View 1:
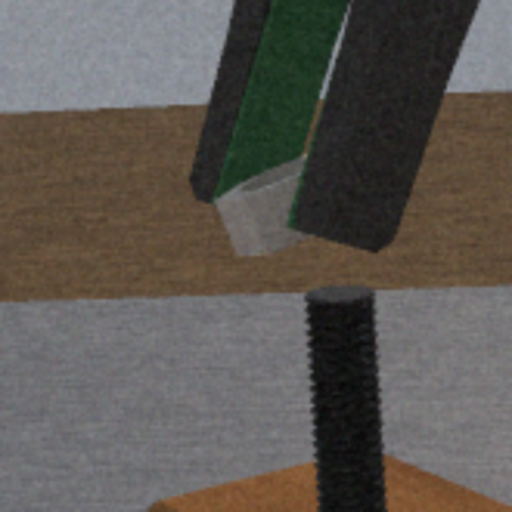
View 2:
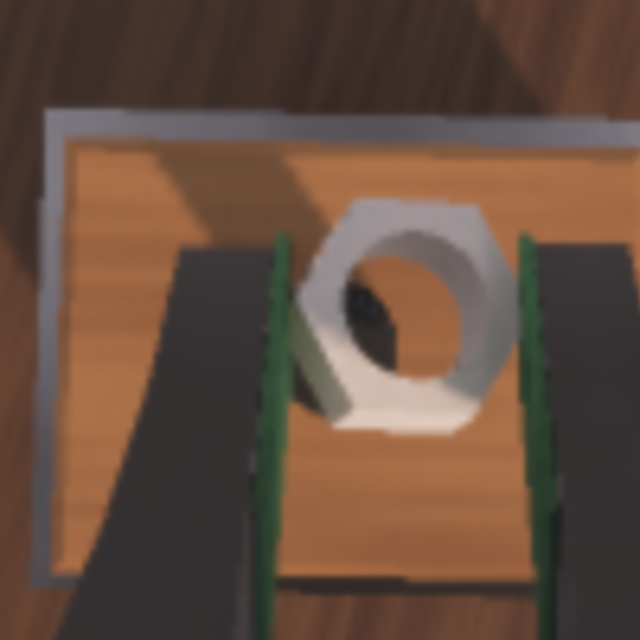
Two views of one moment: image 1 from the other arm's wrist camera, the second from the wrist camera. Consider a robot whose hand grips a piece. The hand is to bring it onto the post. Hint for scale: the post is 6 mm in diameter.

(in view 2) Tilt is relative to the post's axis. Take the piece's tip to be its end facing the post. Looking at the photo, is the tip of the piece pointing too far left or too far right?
It's pointing too far left.
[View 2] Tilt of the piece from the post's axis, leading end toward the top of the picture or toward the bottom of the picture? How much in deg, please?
14° down
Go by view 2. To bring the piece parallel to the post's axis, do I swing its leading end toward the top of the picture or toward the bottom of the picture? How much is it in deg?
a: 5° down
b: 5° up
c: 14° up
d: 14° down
c
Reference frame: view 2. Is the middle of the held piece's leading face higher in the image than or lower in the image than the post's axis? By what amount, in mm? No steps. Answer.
1.6 mm higher
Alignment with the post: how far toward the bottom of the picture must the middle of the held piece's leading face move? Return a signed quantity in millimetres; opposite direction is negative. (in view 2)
1.6
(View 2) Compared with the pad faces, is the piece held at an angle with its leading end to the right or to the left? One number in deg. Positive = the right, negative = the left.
-13
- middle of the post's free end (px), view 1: x=339, y=293
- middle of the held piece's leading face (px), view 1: x=301, y=232
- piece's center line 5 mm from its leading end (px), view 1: x=278, y=176
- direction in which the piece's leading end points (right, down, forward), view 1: [0.39, 0.90, 0.19]
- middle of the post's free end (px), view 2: x=337, y=357
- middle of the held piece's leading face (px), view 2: x=391, y=328
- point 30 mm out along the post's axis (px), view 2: x=329, y=402
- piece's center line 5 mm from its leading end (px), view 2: x=415, y=305
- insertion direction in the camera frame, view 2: [-0.02, 0.13, 0.99]
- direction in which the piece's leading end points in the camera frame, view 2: [-0.23, 0.37, 0.90]
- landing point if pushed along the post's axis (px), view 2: x=390, y=323
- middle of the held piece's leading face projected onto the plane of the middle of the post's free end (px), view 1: x=305, y=291
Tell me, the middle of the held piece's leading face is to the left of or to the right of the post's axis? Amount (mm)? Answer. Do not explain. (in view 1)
2.8 mm left
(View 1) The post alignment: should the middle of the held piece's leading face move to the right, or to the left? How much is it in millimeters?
2.8 mm right
